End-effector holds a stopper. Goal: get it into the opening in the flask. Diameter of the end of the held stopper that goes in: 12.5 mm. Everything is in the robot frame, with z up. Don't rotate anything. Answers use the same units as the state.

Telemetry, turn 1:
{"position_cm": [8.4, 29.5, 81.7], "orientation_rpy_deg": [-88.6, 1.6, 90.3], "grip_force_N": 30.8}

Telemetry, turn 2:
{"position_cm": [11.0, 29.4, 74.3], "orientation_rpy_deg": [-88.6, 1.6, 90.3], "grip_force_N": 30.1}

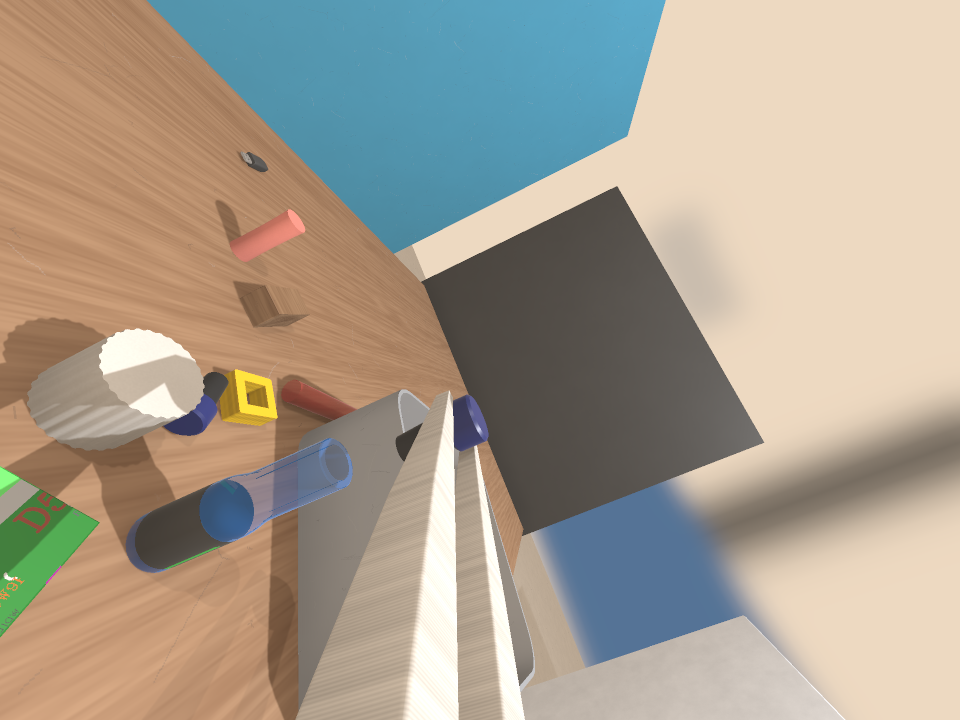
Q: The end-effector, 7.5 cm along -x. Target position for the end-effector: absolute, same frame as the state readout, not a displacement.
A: [3.5, 29.4, 74.3]
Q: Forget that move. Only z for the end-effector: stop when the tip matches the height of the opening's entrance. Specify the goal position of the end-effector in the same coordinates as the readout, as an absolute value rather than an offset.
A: [11.0, 29.4, 72.3]
